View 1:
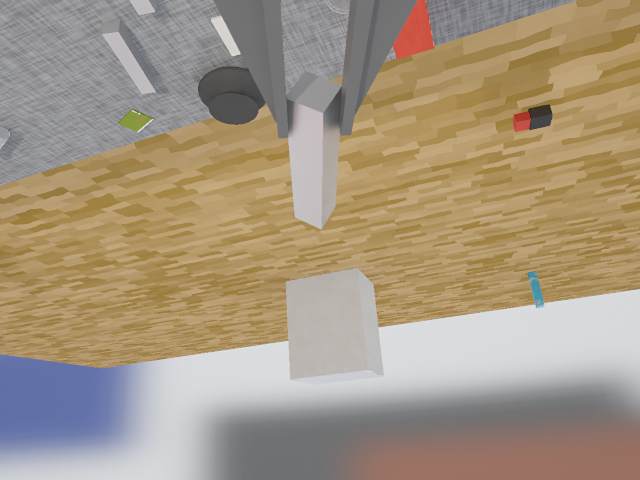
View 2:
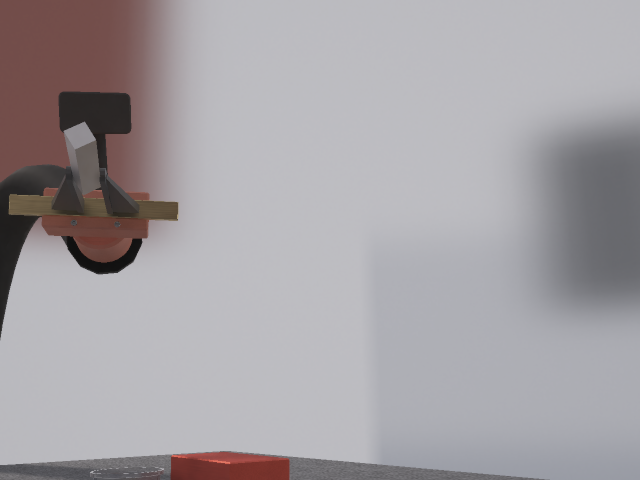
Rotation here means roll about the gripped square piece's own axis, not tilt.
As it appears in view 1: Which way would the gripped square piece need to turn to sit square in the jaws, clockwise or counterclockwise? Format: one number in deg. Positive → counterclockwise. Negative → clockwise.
+32
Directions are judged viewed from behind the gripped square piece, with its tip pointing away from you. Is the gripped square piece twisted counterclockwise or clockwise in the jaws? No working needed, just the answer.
clockwise
